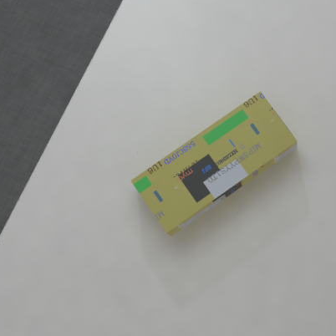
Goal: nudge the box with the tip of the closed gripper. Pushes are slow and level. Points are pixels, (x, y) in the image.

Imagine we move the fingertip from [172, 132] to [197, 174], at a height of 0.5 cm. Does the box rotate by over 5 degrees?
Yes.
